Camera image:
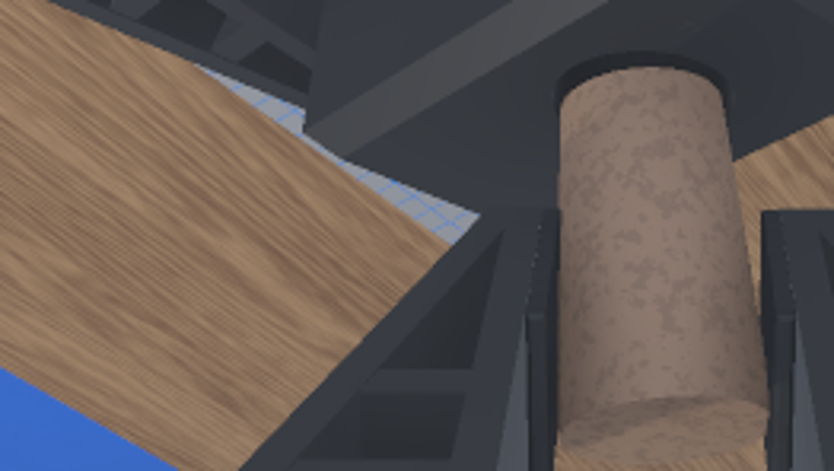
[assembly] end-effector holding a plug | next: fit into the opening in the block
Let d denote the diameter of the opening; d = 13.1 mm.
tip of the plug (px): [641, 108]
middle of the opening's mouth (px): [642, 100]
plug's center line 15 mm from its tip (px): [657, 311]
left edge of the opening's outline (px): [550, 98]
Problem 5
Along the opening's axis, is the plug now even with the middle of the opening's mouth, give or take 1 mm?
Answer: yes
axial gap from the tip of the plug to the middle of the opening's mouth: 0.6 mm
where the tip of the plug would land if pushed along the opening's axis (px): [641, 100]
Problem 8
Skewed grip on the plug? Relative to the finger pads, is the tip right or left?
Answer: left
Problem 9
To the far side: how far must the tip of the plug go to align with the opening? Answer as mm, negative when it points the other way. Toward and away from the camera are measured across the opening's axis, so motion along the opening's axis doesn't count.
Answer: 0.0
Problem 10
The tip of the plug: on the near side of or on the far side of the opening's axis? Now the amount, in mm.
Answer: 0.0 mm
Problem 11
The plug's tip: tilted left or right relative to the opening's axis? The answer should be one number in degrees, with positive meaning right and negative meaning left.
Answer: -5
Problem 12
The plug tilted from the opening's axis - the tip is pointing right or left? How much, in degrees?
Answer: 5 degrees left
